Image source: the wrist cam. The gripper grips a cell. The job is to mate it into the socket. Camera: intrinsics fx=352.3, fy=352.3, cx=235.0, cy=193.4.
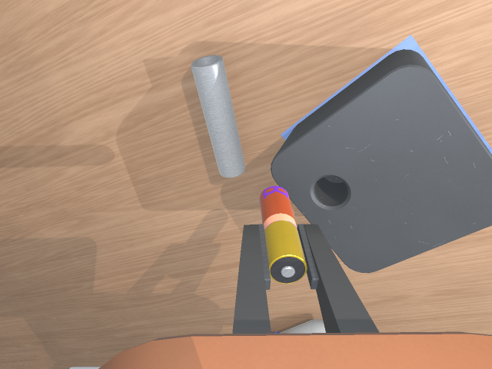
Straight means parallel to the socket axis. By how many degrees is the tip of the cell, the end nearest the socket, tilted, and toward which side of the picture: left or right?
20° to the left

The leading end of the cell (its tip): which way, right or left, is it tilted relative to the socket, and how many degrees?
Left, 20°

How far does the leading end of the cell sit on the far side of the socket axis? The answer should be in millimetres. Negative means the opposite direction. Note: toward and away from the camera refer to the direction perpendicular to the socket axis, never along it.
12

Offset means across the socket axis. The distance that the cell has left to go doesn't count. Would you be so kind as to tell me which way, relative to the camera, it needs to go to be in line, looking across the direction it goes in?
Toward the camera
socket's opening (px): (330, 192)
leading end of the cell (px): (274, 198)
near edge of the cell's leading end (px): (278, 185)
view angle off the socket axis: 28°
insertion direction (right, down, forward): [0.35, -0.46, 0.82]
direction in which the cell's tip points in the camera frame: [-0.01, -0.52, 0.85]
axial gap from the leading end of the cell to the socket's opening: 4 mm
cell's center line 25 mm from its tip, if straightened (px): (259, 225)
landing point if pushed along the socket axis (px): (276, 194)
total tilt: 21°
